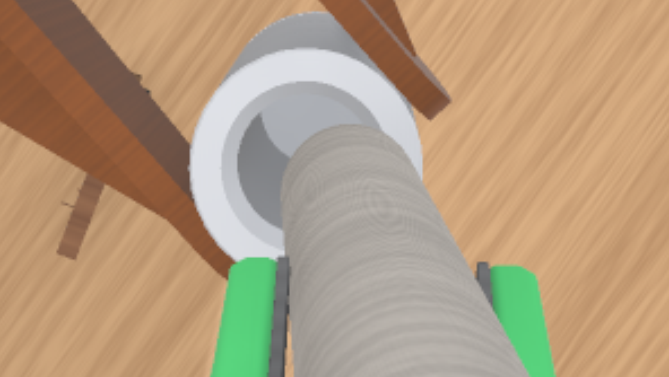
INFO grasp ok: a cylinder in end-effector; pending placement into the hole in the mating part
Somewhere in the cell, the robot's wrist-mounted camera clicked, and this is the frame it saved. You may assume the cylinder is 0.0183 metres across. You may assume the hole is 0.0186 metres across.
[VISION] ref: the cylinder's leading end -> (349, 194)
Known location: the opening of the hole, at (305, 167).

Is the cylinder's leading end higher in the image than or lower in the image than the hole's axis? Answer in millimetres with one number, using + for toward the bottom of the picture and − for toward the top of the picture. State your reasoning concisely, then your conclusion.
Tip at (349, 194), hole at (305, 167)
Gap along the axis ≈ 0.8 mm
Pushed straight in, it lands at (349, 192)
Its miss has a component of 25.4 px toward the bottom of the picture
Scale that way ≈ 7.65 px/mm
Offset = 25.4 / 7.65 = 3.3 mm
Answer: 3.3

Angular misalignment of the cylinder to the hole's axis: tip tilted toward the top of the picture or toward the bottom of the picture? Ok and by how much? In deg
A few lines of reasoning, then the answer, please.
Tip at (349, 194)
50 mm back along its center line: (383, 306)
If it were straight, that would be at (347, 308)
The difference has a component of 1.6 px toward the top of the picture
At about 10.53 px/mm, that's 1.6 / 10.53 = 0.2 mm
Its rear end leans asin(0.2 / 50) = 0° that way
Answer: 0°

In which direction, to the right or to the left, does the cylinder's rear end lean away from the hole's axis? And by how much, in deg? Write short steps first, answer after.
Tip at (349, 194)
50 mm back along its center line: (383, 306)
If it were straight, that would be at (347, 308)
The difference has a component of 36.5 px to the right
At about 10.3 px/mm, that's 36.5 / 10.3 = 3.5 mm
Its rear end leans asin(3.5 / 50) = 4° that way, so its tip points to the left
Answer: 4° right
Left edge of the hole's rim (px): (236, 166)
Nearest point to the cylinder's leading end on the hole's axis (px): (305, 168)
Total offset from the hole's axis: 6.7 mm
